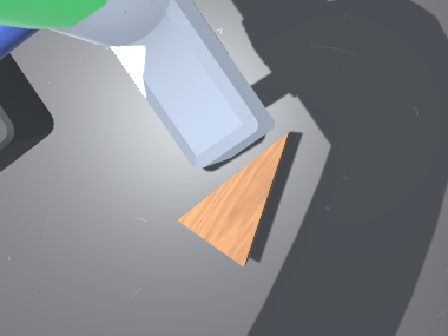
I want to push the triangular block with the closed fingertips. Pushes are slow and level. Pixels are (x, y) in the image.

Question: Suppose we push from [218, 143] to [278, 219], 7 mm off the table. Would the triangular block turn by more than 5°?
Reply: Yes
